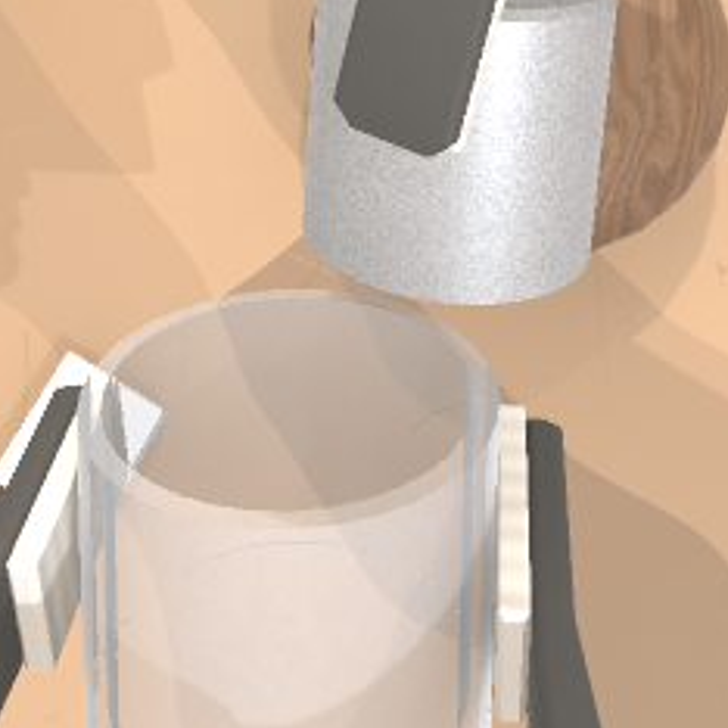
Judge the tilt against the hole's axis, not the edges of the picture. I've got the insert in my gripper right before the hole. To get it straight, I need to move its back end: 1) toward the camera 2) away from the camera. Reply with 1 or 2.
2

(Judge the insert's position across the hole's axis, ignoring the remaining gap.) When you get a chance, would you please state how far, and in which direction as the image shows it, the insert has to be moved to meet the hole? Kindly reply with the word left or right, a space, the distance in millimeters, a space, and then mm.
left 13.5 mm

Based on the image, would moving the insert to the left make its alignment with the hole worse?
No

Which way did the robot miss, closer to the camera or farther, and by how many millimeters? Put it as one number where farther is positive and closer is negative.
+25.3 mm

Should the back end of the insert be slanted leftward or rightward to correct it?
It should be slanted leftward.
